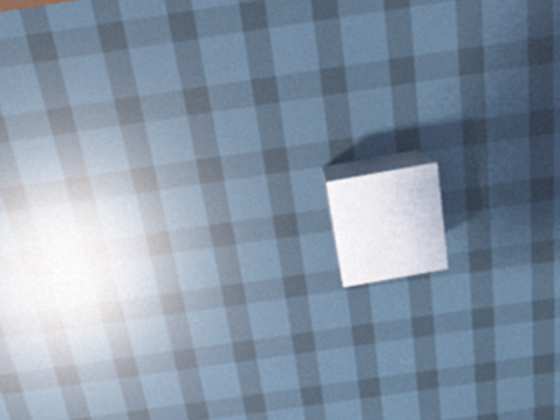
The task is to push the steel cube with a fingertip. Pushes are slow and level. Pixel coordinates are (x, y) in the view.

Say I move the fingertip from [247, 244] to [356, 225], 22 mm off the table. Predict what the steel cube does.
It slides along with almost no turn.
